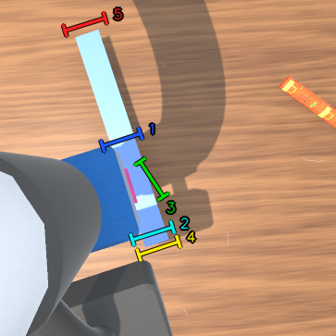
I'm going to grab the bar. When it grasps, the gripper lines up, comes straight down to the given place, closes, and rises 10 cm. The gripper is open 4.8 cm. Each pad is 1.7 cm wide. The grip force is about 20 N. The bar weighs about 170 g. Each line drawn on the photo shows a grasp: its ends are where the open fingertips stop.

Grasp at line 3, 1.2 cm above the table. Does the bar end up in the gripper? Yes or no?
No
